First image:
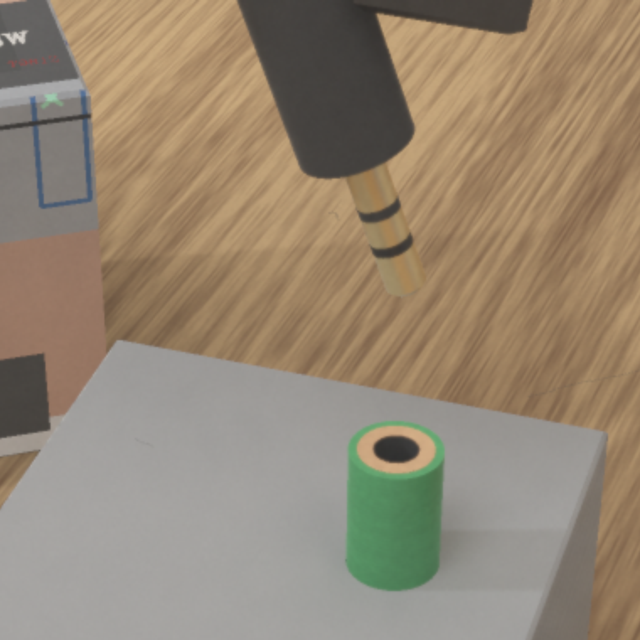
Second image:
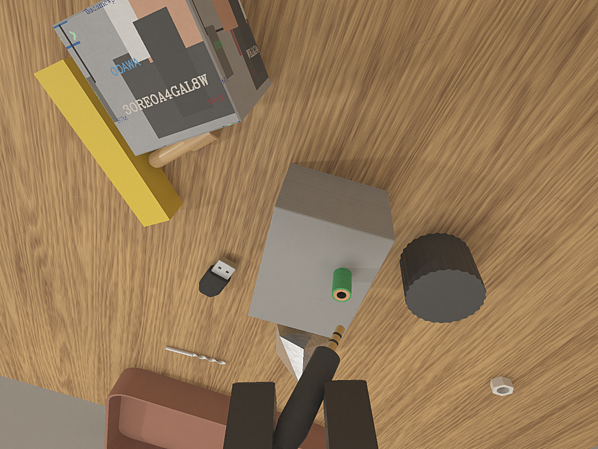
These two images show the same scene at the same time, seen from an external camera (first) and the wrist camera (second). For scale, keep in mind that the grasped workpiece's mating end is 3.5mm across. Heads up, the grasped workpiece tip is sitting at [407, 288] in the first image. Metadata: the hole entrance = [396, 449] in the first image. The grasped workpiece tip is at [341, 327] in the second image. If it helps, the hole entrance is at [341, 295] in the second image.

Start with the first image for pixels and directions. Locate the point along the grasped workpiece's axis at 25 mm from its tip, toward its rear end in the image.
[313, 24]
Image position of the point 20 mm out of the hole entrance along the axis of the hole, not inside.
[402, 255]
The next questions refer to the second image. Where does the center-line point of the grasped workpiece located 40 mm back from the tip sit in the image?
[294, 423]
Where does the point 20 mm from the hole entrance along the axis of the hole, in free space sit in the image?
[339, 333]
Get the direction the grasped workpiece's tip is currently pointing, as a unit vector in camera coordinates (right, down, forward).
[0.44, -0.52, 0.74]
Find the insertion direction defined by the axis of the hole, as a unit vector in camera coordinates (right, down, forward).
[0.13, -0.58, 0.81]
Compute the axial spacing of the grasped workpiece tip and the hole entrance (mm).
16.8 mm
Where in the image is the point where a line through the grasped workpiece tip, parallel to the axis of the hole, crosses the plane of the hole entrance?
[342, 295]
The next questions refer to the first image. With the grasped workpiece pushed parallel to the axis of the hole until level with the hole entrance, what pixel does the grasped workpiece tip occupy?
[402, 449]
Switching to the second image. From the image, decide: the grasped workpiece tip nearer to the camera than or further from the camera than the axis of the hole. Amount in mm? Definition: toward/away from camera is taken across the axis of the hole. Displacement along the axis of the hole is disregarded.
0.0 mm
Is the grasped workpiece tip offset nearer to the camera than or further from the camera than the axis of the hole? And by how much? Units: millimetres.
0.0 mm
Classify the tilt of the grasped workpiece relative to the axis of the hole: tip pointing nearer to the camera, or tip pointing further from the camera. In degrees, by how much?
further, 1.3°
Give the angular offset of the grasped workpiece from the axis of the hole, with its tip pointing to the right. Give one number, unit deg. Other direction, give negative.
+18.6
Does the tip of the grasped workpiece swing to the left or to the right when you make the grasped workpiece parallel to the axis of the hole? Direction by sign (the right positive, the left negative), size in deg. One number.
-18.6
